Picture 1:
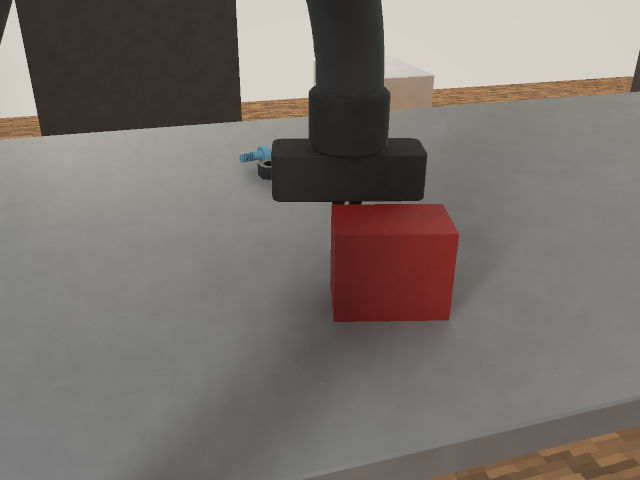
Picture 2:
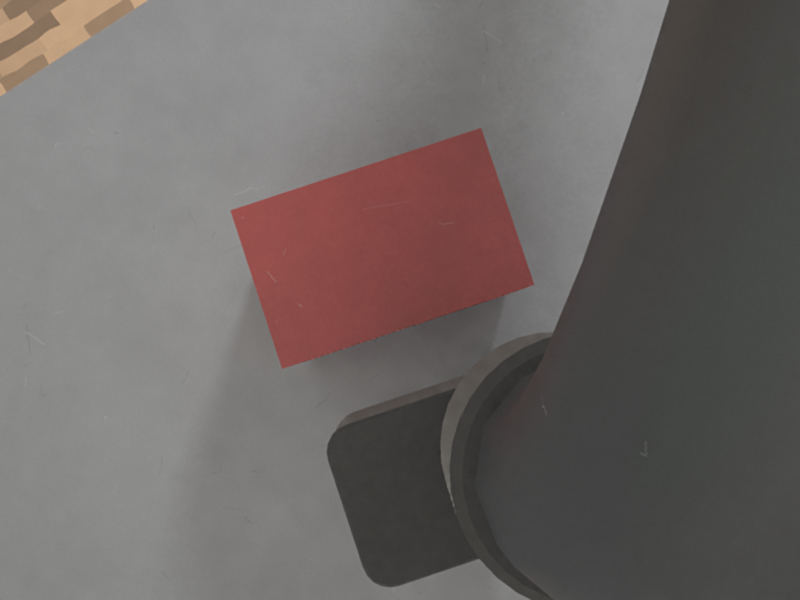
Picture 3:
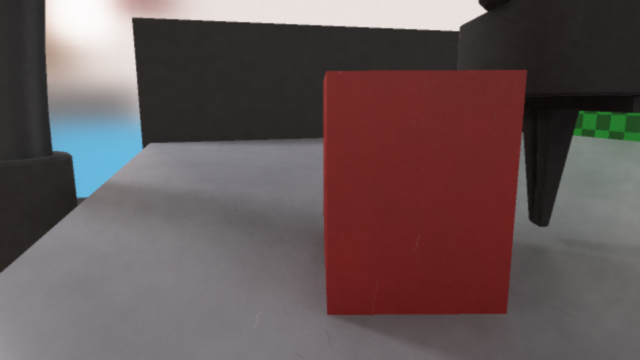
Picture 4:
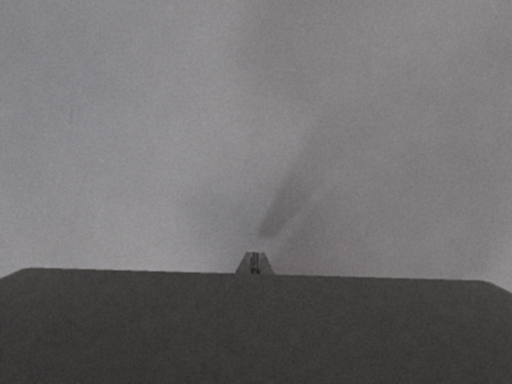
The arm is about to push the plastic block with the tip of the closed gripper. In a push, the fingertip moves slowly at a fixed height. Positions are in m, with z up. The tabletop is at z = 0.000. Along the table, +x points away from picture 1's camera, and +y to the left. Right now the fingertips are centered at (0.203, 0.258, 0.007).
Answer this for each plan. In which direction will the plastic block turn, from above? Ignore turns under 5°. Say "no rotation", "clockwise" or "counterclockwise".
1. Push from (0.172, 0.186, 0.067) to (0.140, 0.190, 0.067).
clockwise
